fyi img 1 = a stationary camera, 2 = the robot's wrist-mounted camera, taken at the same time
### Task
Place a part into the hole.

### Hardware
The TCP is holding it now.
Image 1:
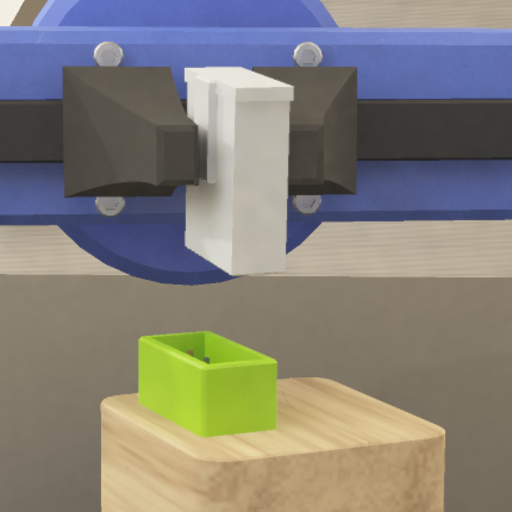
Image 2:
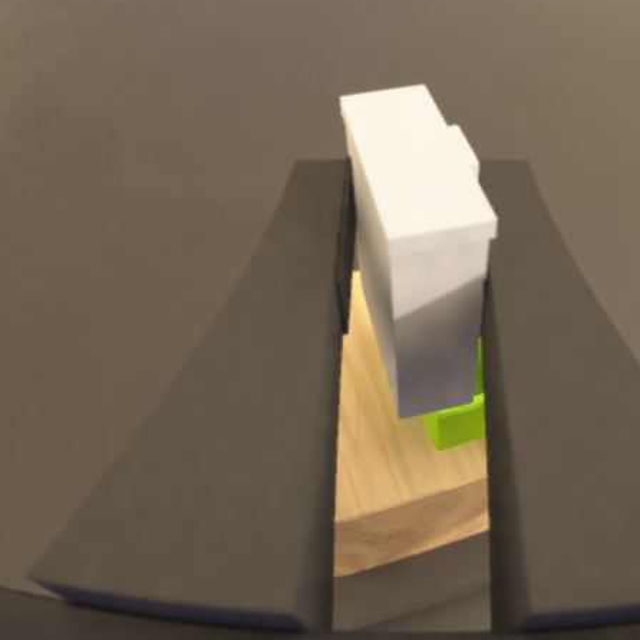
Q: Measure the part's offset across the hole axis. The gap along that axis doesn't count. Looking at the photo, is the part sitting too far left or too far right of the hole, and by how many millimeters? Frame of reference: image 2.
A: Too far left, 5 mm
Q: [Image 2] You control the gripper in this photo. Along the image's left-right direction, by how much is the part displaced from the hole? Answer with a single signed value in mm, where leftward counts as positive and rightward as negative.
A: +5 mm
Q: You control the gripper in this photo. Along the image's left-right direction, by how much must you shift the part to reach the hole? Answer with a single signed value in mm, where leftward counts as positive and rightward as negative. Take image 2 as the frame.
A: -5 mm
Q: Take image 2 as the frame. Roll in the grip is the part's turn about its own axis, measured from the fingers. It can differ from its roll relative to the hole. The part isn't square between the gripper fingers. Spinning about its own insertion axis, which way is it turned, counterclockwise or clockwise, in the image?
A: counterclockwise
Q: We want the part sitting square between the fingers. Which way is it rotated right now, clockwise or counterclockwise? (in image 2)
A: Right now it's rotated counterclockwise, by 14°.
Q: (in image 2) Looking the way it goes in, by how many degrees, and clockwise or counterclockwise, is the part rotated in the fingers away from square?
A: It's rotated 14° counterclockwise away from square.
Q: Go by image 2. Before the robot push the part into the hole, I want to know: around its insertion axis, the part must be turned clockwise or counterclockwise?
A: Counterclockwise
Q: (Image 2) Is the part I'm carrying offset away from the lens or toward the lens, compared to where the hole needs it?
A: It's offset toward the lens.
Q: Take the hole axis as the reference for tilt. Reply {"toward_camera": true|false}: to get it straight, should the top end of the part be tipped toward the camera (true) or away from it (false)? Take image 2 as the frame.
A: {"toward_camera": true}
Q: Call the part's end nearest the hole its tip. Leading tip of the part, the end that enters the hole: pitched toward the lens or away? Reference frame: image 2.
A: Toward the lens
